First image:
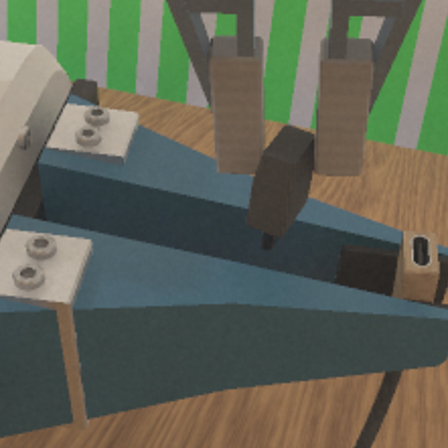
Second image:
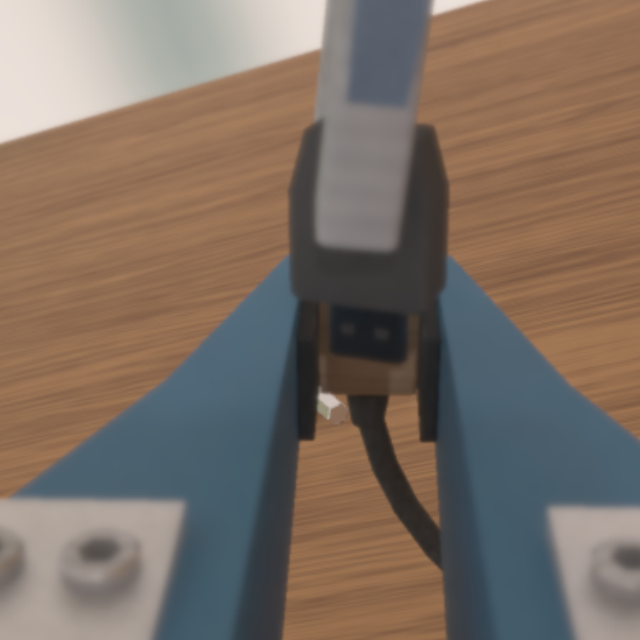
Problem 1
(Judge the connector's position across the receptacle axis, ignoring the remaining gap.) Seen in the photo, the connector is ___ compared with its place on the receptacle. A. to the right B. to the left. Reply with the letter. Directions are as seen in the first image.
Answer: B

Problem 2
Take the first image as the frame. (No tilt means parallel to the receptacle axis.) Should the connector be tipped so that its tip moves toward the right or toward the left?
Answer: Its tip should move toward the right.

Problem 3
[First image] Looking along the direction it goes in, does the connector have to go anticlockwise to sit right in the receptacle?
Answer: Yes

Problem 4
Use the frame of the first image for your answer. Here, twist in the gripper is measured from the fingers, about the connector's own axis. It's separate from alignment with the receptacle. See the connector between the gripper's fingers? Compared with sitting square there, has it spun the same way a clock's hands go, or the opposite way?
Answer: It has spun the same way as a clock's hands, by 22°.
